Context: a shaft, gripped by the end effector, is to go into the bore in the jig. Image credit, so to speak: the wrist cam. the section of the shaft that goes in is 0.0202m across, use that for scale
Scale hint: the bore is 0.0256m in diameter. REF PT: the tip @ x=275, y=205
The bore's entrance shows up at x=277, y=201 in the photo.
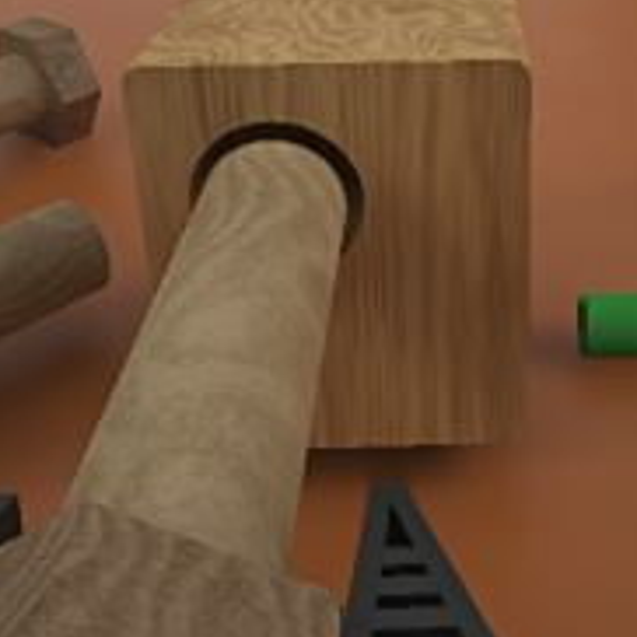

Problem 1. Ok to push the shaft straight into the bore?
Yes. It's lined up and straight, so slide it straight in.
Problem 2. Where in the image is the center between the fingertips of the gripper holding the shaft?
x=197, y=514
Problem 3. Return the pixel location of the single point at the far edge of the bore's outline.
x=255, y=273
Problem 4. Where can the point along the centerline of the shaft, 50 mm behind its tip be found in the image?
x=207, y=430
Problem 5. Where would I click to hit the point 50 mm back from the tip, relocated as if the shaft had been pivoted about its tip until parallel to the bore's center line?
x=204, y=432
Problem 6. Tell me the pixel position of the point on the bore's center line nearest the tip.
x=273, y=213
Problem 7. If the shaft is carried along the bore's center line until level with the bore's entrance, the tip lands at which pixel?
x=278, y=194
